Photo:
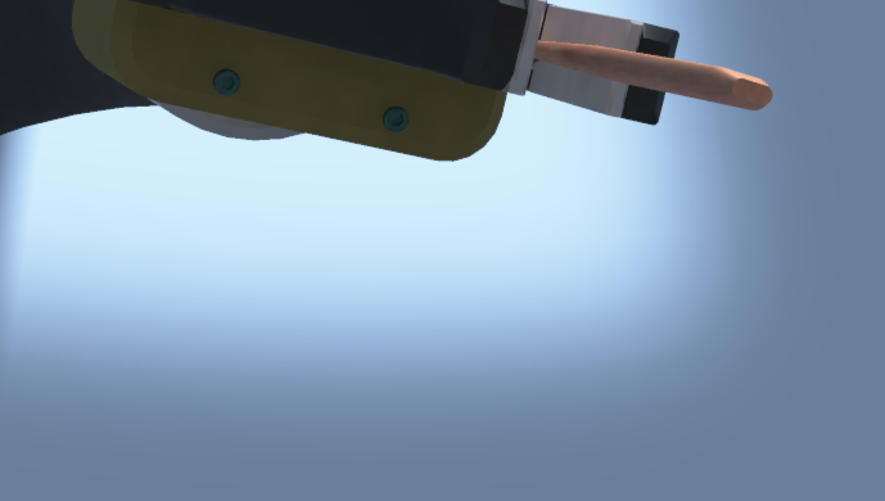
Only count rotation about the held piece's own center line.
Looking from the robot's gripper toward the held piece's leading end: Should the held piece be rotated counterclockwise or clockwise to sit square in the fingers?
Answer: Clockwise
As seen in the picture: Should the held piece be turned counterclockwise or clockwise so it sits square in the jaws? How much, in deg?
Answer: Counterclockwise, 3.7 degrees
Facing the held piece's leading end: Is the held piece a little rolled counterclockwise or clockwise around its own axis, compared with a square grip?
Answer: Clockwise
